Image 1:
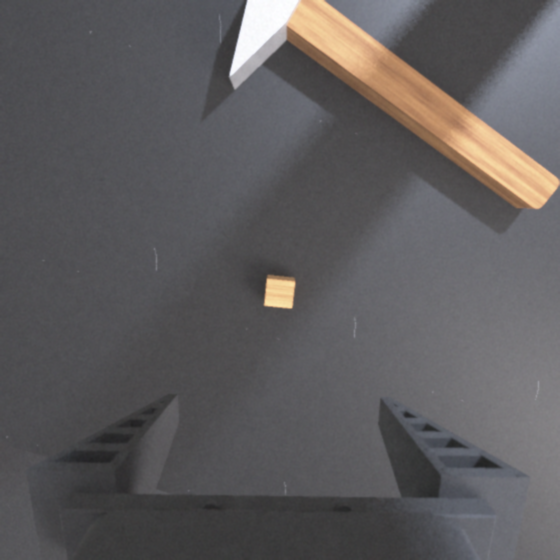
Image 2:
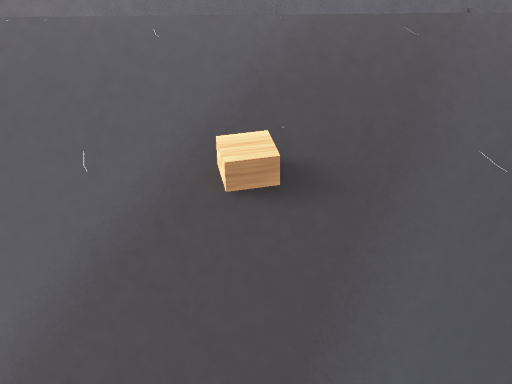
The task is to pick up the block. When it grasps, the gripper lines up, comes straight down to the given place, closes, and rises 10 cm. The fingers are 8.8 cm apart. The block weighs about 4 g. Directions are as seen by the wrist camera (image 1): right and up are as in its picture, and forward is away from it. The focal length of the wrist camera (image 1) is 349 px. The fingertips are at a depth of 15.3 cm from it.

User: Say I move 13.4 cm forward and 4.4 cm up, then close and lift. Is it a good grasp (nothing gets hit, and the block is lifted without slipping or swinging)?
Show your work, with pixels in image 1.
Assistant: Open fingertips: [226, 294] and [332, 295]
Their height above the table: 0.4 cm
Way in: clear.
The fingers overlap it by 0.9 cm from their tips.
Width at the pads: 2.3 cm
Once gripped, the pads press on it head-on.
Weight: about 4 g
Center of mass: [279, 291], 0.5 cm horizontally from the middle of where it's gripped
The pads can hold that.
Answer: Yes
